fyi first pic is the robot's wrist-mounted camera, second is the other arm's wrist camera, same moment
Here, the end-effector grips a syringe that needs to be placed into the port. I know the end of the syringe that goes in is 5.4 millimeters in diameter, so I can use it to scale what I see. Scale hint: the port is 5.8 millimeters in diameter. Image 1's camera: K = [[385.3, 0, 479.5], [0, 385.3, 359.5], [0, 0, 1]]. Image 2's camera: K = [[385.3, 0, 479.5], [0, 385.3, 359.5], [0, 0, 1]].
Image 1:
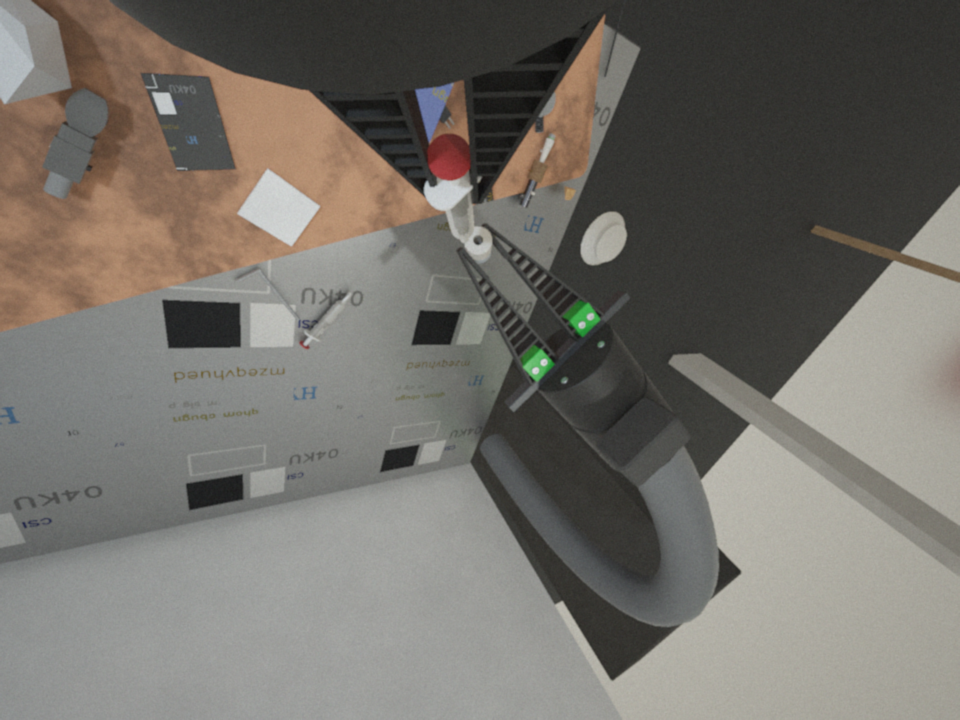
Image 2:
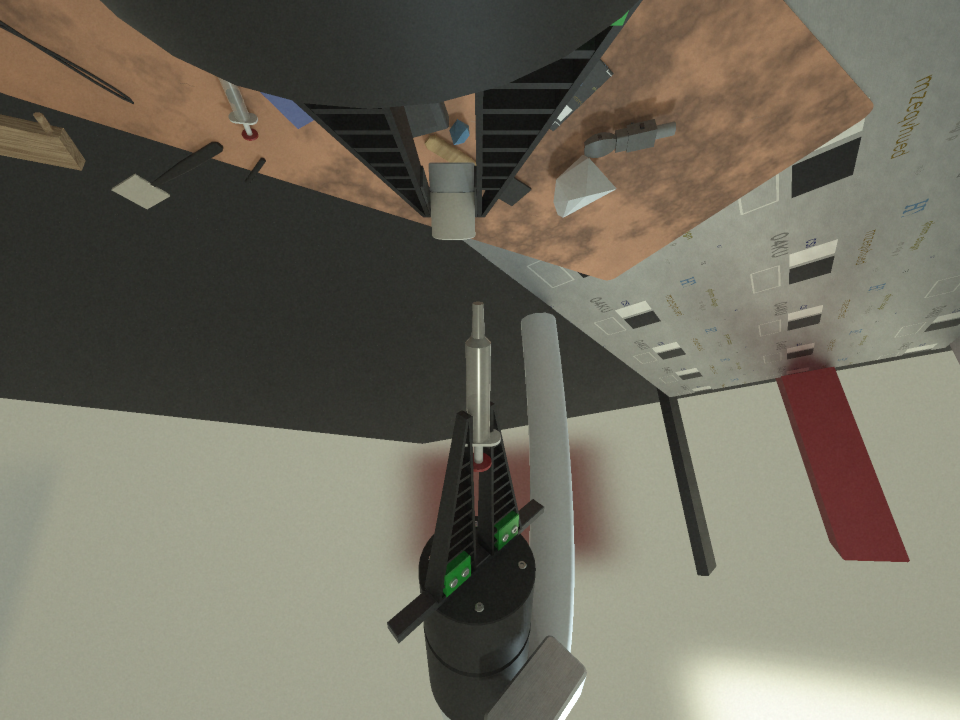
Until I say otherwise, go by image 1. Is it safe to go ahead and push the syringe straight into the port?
No. Move the syringe 0.0061 m right and 0.0063 m toward the top of the picture. Then slide it straight in.
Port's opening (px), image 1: (478, 240)
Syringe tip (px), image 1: (464, 238)
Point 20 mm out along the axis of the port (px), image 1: (477, 228)
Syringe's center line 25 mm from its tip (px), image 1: (461, 221)
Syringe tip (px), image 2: (478, 303)
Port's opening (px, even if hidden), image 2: (453, 236)
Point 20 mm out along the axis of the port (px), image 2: (455, 290)
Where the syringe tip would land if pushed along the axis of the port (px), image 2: (477, 236)
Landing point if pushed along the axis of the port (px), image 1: (467, 251)
